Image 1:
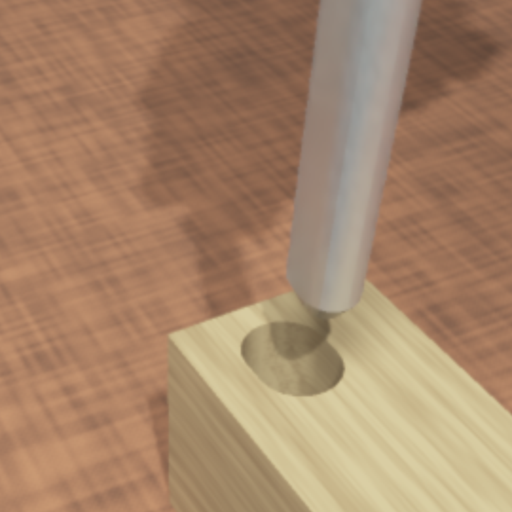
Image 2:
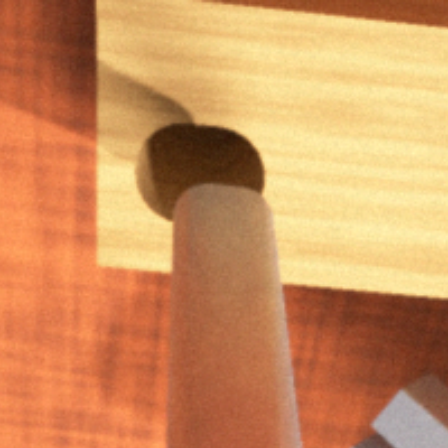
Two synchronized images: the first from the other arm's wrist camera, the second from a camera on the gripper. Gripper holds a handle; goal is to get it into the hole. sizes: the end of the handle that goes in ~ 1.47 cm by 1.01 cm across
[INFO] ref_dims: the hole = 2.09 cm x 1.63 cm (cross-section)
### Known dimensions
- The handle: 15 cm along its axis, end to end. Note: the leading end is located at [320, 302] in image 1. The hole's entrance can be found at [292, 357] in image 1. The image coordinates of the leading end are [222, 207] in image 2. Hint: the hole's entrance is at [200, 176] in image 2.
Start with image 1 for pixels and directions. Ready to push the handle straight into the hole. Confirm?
Not yet. Shift the handle 4 mm to the left. Then guide it straight in.
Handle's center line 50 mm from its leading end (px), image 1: [369, 3]
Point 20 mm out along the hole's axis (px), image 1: [302, 266]
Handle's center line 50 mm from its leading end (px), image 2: [231, 397]
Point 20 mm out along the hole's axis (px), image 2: [195, 233]
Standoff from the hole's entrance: 14 mm
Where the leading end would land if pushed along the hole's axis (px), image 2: [224, 168]
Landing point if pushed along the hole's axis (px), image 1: [311, 367]
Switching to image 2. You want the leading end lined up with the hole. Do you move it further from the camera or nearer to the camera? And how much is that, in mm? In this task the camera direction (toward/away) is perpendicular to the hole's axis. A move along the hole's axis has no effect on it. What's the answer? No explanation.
Further, 2 mm
